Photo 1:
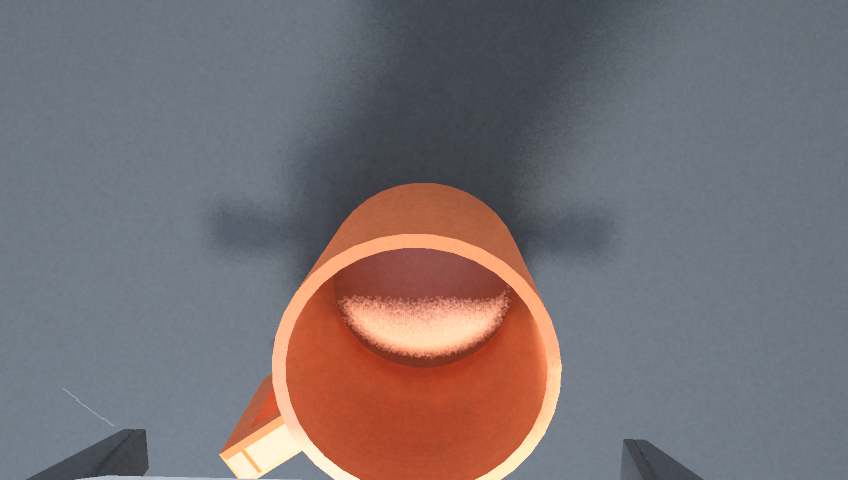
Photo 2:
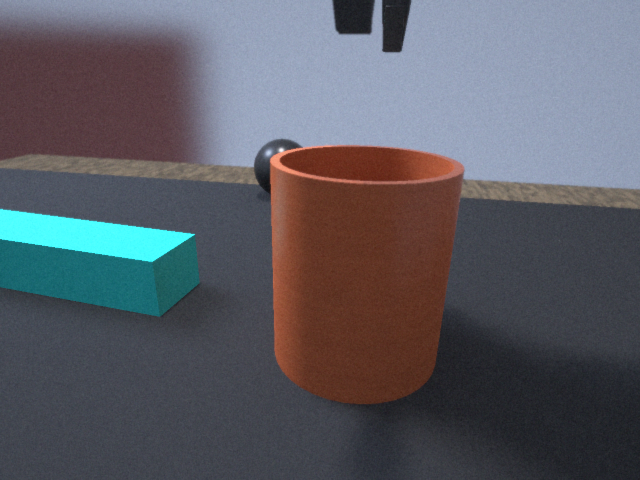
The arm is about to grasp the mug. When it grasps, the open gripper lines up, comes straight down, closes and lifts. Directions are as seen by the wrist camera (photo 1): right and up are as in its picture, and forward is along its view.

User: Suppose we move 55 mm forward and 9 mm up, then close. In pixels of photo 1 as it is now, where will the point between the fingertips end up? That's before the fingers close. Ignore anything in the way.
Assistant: (395, 359)

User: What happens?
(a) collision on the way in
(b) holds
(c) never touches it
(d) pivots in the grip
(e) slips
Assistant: b
